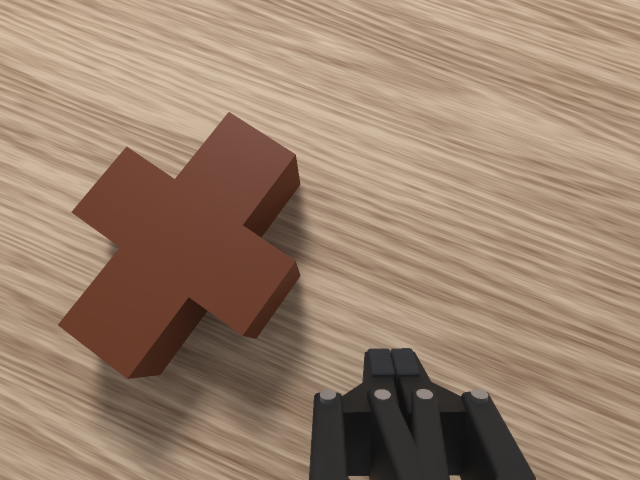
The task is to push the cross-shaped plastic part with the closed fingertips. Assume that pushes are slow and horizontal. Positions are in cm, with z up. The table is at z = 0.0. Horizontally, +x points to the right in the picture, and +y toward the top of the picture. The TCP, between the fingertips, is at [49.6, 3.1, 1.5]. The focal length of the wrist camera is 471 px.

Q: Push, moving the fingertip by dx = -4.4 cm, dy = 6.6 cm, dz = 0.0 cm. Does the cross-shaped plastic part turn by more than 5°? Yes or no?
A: Yes
